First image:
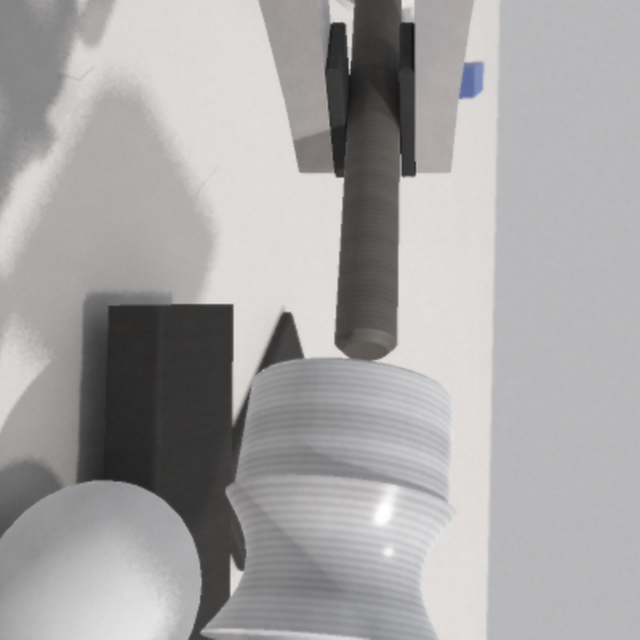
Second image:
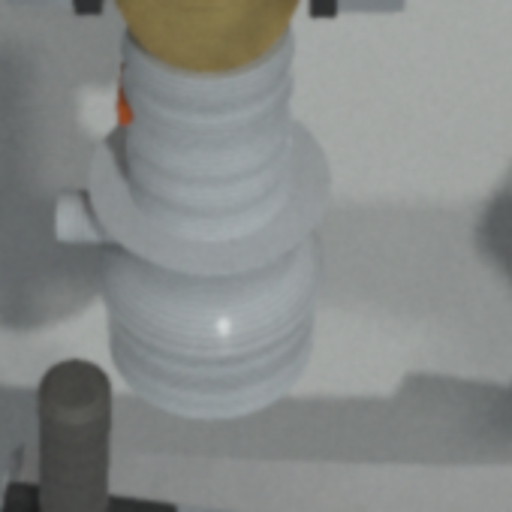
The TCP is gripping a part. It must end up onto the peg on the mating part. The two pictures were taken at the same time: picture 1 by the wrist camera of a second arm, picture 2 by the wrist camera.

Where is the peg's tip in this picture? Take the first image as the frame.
(365, 351)
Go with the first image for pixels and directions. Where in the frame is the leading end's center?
(353, 393)
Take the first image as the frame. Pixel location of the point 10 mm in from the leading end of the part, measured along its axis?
(339, 516)
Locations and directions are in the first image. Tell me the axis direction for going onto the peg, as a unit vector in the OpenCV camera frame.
[0.01, -0.80, 0.60]
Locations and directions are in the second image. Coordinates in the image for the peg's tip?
(75, 385)
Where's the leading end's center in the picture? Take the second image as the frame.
(211, 333)
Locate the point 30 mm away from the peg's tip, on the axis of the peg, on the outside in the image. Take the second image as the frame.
(77, 169)
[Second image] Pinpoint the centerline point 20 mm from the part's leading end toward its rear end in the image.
(209, 169)
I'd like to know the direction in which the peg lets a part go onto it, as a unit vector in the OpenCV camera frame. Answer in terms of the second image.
[-0.06, 0.72, 0.69]
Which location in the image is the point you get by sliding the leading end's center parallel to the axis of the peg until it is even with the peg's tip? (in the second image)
(204, 392)
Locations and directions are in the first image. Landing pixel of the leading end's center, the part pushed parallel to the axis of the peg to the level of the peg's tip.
(357, 298)
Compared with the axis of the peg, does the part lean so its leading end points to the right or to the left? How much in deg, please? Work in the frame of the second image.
4.0 deg right
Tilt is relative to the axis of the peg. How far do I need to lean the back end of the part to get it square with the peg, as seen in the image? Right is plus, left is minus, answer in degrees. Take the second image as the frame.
4.0°
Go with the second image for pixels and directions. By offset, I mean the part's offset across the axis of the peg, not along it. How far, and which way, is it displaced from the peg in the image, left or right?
11.3 mm right
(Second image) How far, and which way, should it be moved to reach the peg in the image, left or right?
11.3 mm left
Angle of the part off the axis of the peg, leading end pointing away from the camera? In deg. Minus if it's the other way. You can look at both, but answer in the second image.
-4.2
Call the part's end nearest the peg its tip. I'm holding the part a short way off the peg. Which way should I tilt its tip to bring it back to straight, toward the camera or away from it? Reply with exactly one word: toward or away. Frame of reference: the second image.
away
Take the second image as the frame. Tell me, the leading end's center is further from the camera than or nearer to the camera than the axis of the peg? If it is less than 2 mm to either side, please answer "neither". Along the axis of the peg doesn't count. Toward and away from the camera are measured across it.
neither
